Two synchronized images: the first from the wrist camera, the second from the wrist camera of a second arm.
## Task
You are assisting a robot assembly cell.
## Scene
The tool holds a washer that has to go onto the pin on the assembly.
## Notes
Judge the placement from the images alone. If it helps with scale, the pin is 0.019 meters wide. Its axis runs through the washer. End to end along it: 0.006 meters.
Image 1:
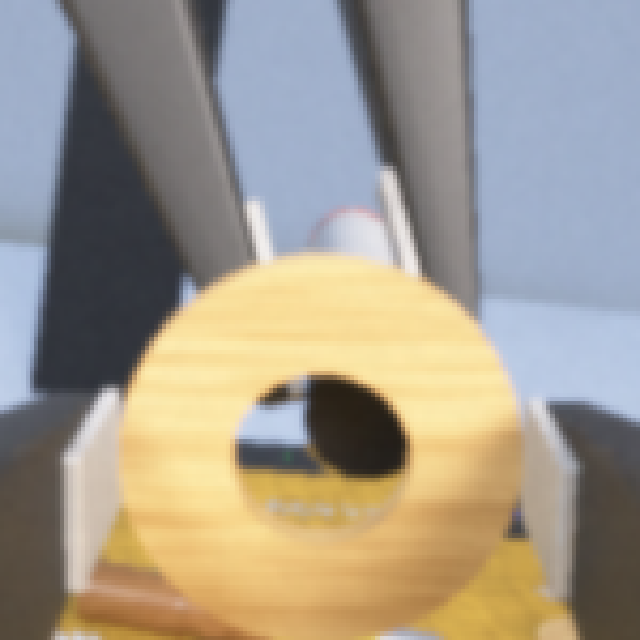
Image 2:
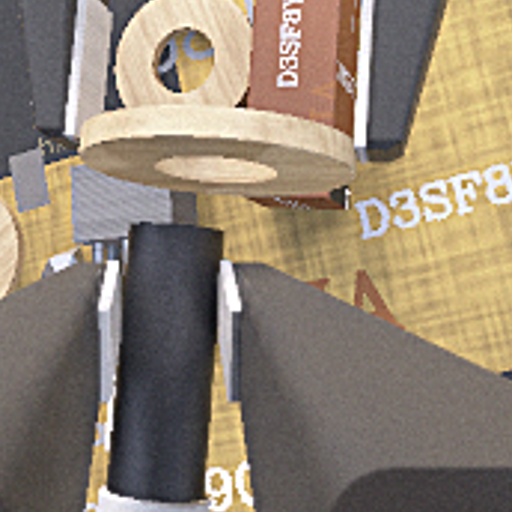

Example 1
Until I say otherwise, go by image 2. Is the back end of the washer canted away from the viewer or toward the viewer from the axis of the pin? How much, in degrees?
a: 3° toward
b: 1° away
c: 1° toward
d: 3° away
d

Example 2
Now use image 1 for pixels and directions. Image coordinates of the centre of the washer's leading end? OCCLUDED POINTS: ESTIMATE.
(321, 445)

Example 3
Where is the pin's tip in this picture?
(368, 418)

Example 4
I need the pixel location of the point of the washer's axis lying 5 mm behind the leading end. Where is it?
(321, 458)

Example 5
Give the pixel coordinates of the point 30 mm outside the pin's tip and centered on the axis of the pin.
(374, 484)

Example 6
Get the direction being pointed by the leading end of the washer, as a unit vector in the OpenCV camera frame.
[-0.02, -0.23, 0.97]

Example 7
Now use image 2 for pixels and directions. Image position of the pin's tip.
(177, 228)

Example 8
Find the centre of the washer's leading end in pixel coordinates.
(216, 170)

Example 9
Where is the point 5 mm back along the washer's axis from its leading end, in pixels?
(217, 145)

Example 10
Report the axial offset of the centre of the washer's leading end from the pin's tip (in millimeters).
11.9

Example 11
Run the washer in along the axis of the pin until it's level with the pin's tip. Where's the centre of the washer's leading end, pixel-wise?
(211, 230)

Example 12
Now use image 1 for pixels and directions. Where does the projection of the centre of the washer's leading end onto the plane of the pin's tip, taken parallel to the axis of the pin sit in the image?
(322, 421)

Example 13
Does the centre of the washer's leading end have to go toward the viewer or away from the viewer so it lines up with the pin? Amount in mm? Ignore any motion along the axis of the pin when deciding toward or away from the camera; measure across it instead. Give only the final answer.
0.2 mm toward
